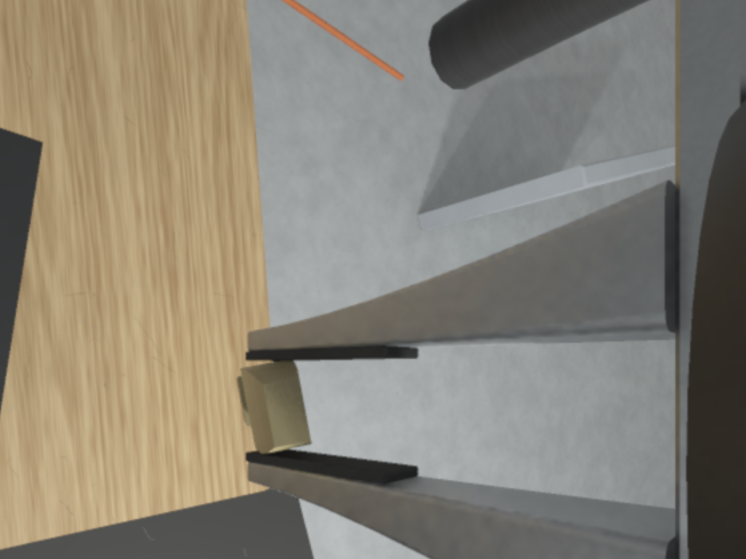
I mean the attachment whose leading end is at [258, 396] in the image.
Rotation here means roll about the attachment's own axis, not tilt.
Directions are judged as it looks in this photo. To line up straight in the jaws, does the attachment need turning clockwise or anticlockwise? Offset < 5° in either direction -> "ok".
clockwise
